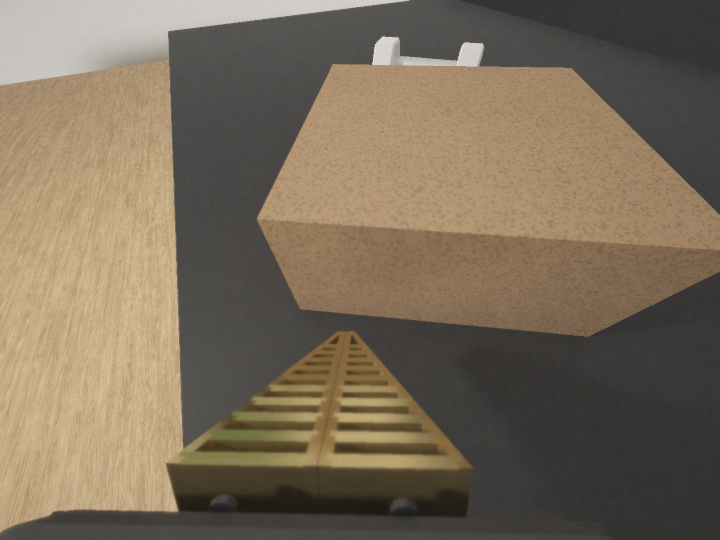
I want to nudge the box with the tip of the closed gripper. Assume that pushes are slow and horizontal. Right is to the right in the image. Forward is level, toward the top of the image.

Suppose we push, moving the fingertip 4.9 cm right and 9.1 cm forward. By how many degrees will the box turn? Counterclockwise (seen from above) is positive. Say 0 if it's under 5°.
0
